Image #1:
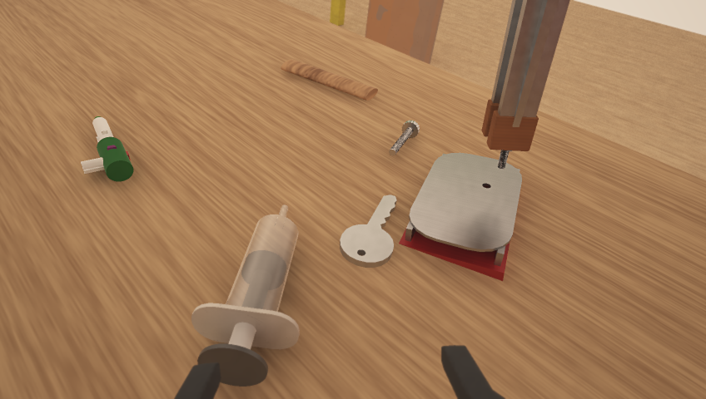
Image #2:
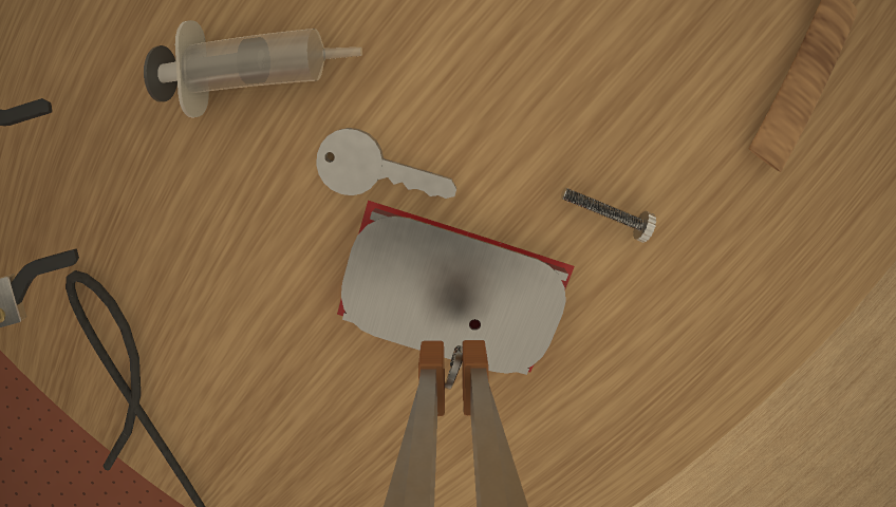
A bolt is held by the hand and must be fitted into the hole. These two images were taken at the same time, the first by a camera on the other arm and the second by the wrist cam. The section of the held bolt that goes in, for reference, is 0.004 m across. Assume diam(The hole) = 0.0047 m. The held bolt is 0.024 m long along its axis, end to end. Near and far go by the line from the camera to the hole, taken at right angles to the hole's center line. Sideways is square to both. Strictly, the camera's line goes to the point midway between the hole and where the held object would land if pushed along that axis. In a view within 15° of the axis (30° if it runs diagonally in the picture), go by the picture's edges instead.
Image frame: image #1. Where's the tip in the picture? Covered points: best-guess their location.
(501, 167)

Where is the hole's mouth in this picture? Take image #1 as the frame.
(486, 185)

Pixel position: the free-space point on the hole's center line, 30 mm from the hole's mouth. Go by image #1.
(498, 137)

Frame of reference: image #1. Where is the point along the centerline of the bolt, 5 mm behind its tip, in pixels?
(503, 159)

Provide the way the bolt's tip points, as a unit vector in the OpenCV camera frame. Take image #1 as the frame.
[0.04, 0.74, 0.67]

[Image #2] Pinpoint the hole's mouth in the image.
(474, 324)

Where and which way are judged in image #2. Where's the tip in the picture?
(459, 350)

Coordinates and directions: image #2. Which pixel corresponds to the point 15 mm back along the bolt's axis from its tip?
(454, 367)

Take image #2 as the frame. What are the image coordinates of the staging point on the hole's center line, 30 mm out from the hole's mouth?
(477, 359)

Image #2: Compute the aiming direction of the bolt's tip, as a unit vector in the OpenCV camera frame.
[0.13, -0.22, 0.97]

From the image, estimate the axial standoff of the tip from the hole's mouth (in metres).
0.0158

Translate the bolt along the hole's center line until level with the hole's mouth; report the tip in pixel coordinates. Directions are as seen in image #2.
(459, 332)

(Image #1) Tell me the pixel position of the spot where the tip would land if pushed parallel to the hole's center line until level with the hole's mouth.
(494, 192)

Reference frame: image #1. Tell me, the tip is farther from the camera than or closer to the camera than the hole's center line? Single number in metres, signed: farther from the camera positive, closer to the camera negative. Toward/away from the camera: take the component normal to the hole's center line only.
-0.0047

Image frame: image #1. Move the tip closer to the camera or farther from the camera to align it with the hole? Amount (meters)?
0.0047 m farther

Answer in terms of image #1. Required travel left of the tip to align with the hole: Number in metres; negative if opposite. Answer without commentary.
0.0049

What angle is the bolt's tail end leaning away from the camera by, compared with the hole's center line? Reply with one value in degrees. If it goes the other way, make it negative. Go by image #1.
-6

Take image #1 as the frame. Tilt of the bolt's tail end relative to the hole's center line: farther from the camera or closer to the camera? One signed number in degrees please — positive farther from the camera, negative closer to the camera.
-6

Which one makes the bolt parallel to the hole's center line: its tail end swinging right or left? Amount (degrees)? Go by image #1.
1° right
